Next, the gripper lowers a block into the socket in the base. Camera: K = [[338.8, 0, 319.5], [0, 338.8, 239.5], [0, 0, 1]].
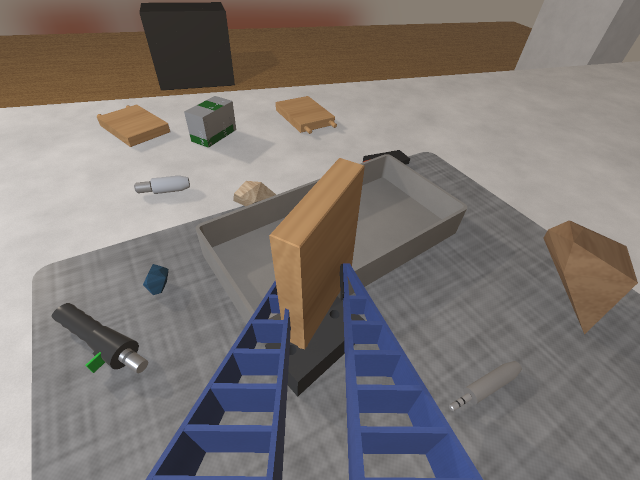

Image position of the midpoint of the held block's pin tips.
(319, 316)
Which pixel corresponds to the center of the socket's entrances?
(313, 331)
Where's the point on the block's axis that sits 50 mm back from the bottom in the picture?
(321, 248)
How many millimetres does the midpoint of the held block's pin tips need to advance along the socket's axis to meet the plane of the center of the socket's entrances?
24 mm
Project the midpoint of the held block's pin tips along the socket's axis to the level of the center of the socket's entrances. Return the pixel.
(317, 340)
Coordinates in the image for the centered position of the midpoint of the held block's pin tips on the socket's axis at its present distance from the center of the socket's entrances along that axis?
(315, 306)
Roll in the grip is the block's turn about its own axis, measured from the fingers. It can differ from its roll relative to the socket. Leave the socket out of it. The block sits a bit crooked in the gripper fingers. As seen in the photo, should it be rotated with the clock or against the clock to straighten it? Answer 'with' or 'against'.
against
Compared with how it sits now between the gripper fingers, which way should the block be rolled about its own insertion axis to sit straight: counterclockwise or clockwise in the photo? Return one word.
counterclockwise
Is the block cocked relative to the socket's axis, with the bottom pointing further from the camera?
Yes
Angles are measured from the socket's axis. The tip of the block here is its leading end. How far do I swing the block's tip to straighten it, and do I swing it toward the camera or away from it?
2°, toward the camera
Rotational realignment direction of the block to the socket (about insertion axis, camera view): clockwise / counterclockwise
clockwise
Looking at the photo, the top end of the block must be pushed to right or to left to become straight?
right
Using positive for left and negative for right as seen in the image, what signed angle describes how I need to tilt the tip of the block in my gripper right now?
2°
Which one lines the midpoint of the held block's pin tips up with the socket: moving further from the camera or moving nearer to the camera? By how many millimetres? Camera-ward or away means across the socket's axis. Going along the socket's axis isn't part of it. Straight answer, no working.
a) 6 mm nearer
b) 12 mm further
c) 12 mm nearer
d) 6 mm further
d
